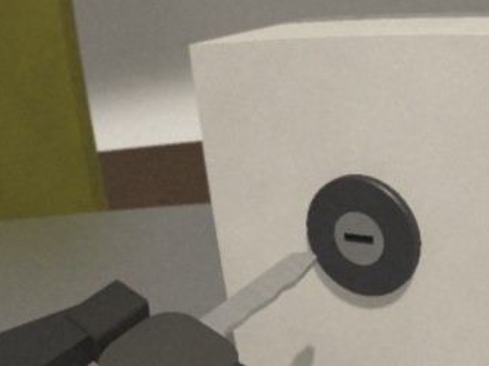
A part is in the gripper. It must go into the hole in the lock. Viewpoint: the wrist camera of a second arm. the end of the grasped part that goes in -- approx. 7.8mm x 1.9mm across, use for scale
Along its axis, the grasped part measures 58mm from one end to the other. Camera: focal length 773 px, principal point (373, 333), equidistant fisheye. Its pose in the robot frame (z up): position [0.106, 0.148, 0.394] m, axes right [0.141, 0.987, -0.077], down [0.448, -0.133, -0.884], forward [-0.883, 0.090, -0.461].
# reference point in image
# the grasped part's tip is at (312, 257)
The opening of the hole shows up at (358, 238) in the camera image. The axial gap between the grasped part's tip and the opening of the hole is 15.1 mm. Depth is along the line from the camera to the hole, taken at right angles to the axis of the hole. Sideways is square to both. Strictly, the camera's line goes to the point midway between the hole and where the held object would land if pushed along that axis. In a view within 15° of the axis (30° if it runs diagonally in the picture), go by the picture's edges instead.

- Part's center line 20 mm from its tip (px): (254, 300)
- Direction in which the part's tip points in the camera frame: [0.58, -0.53, 0.62]
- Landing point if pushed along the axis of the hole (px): (346, 234)
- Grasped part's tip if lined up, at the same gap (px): (325, 261)
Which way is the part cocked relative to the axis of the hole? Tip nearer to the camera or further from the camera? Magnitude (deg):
Nearer, 11 degrees
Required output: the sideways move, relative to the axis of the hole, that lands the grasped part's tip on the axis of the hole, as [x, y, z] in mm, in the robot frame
[2.1, 2.8, -0.6]
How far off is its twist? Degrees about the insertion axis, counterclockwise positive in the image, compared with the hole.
-18
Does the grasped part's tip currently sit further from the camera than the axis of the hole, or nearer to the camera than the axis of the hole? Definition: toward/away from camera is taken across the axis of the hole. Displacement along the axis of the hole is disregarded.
Further
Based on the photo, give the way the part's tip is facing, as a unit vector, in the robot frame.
[-0.70, 0.70, 0.14]
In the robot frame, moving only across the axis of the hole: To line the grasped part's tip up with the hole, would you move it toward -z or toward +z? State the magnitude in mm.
-z, 1 mm
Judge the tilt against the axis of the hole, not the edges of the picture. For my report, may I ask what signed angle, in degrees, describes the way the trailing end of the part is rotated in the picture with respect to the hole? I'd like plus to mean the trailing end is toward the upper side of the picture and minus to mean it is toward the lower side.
-2°
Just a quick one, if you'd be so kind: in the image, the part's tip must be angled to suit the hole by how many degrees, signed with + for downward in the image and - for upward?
+2°
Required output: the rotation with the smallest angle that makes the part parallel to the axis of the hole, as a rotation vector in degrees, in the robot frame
[-5, -6, 7]
